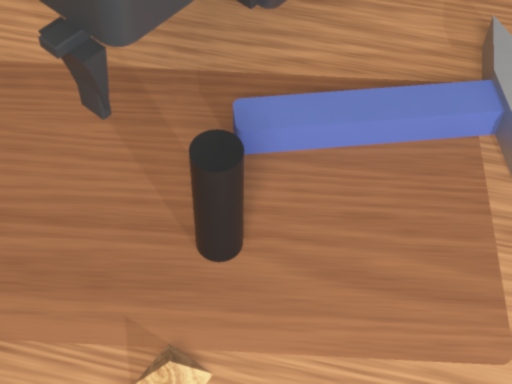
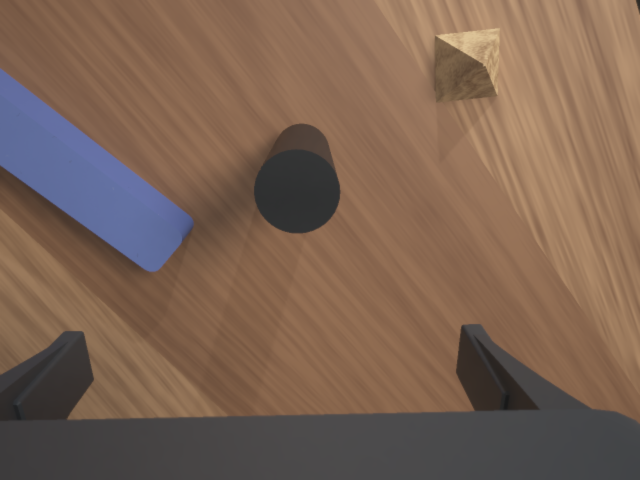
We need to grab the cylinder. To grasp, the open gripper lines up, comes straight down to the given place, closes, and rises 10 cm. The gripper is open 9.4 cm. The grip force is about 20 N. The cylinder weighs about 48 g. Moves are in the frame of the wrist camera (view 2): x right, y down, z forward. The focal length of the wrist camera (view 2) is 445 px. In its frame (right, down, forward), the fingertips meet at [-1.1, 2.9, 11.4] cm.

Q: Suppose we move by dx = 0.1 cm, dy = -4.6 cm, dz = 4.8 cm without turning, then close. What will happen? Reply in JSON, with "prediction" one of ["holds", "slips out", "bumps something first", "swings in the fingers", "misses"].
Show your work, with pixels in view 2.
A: Open fingertips: [160, 195] and [419, 192]
Their height above the table: 7.0 cm
Way in: clear.
The fingers overlap it by 1.6 cm from their tips.
Width at the pads: 2.8 cm
Once gripped, the pads press on it head-on.
Weight: about 48 g
Center of mass: [300, 167], 0.4 cm horizontally from the middle of where it's gripped
The pads can hold that.
Answer: {"prediction": "holds"}
